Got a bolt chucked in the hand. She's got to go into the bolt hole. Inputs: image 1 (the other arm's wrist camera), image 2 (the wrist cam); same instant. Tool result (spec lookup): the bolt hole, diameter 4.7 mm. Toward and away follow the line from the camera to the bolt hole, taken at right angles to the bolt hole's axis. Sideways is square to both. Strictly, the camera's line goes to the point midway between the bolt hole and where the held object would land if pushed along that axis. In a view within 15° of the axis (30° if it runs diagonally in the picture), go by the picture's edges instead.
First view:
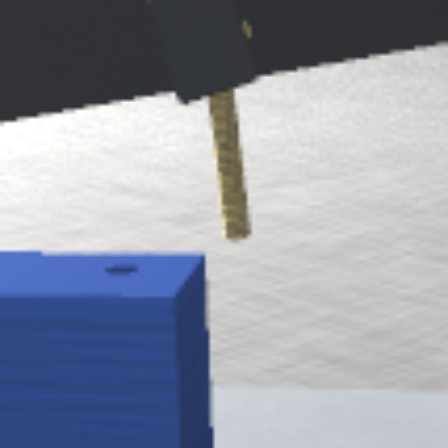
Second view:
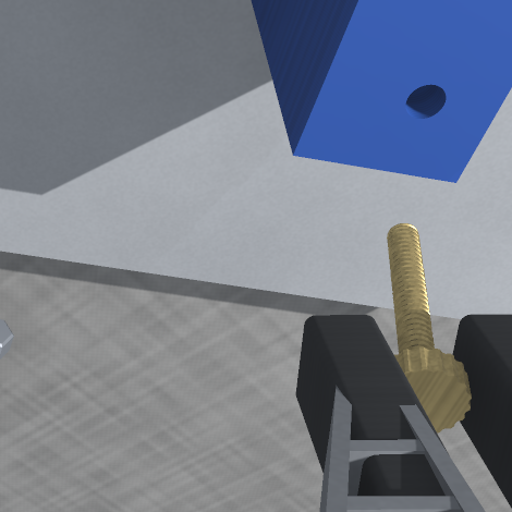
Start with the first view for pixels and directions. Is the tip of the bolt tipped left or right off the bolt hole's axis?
right
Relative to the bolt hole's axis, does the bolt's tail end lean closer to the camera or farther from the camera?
closer
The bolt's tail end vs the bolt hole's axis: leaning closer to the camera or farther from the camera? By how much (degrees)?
10 degrees closer
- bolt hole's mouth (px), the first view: (121, 269)
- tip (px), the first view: (237, 234)
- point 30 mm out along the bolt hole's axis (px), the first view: (110, 64)
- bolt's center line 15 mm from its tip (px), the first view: (226, 138)
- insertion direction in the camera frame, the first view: [0.03, 0.97, 0.24]
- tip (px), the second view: (402, 234)
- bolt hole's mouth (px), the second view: (425, 101)
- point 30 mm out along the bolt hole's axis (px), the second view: (503, 266)
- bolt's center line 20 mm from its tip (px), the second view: (414, 333)
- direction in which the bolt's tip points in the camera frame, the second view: [0.19, -0.64, 0.75]
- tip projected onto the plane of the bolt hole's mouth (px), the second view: (394, 213)
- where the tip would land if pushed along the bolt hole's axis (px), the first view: (239, 264)
